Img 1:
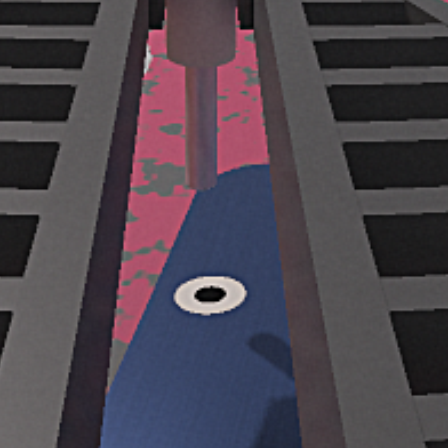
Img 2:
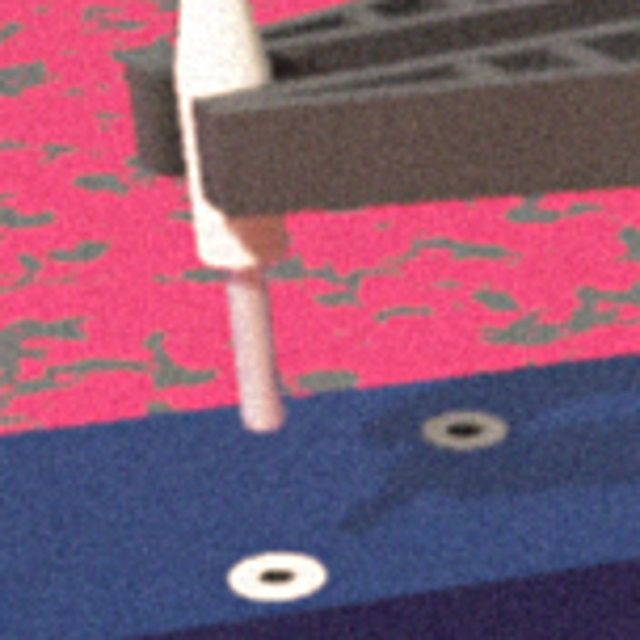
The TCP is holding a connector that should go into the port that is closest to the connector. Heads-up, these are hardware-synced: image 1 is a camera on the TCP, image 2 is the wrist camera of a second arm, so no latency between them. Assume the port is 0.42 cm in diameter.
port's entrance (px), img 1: [210, 294]
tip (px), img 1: [201, 186]
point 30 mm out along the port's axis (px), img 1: [193, 90]
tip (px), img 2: [265, 427]
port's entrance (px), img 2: [277, 577]
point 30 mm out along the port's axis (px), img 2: [253, 302]
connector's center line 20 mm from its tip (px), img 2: [242, 232]
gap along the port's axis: 17 mm
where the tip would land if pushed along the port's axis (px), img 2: [277, 576]
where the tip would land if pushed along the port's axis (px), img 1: [210, 295]
